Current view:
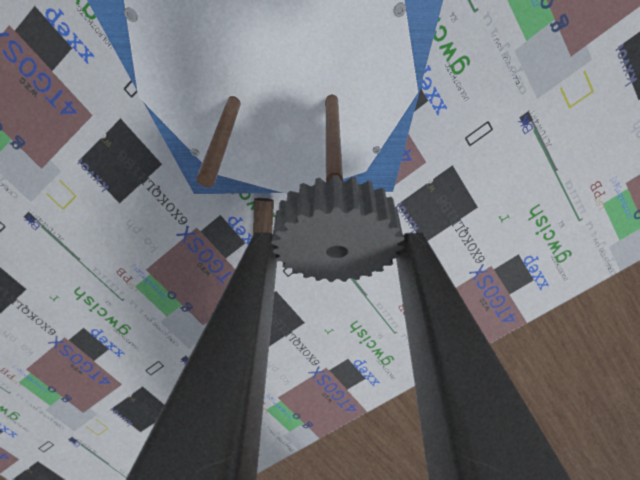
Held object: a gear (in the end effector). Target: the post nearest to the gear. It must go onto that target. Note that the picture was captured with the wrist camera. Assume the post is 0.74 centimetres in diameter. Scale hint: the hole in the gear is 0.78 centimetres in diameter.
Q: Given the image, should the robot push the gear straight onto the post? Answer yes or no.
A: Yes. It's lined up and straight, so push it straight on.
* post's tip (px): (334, 179)
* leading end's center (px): (336, 222)
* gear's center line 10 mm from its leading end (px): (337, 244)
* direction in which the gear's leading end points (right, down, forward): [0.00, -0.81, 0.58]
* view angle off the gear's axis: 50 deg
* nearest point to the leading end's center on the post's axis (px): (335, 222)
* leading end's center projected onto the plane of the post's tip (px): (334, 179)
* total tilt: 0 deg
